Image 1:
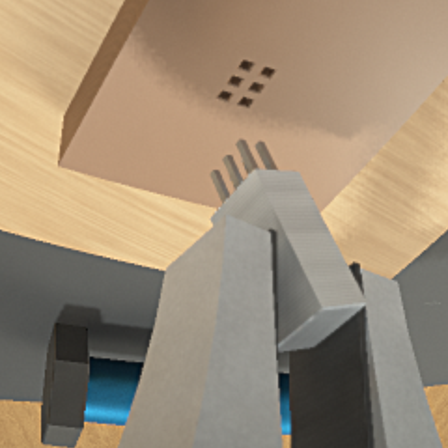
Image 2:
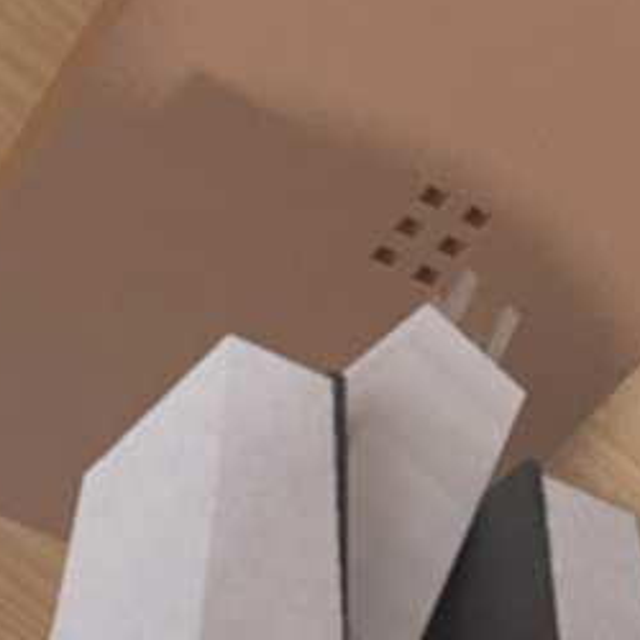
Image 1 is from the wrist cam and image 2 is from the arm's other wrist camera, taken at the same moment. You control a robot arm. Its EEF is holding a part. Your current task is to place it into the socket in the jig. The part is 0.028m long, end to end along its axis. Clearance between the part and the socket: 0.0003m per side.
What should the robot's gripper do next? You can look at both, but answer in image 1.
Tilt the part's back end 17 degrees left and 7 degrees toward the camera, pivoting on its tip. Turn it 7 degrees counterclockwise, as seen from its back end. Shift the part 2.2 mm right and 3.8 mm toward the camera. Then push it straight in.

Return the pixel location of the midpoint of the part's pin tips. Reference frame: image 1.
(236, 158)

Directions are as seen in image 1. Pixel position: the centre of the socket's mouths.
(245, 84)

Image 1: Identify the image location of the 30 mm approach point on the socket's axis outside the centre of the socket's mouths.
(262, 257)

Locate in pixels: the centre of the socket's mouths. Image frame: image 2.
(430, 239)

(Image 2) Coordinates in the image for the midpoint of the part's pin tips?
(457, 321)

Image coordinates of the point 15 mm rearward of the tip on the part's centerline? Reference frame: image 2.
(374, 486)

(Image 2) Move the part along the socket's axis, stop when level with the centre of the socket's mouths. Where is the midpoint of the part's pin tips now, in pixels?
(461, 202)

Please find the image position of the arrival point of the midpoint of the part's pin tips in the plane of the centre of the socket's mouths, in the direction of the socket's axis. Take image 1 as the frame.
(232, 102)

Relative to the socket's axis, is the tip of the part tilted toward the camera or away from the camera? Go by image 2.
Away

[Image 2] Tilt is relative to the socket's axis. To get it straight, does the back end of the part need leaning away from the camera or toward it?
Away from the camera
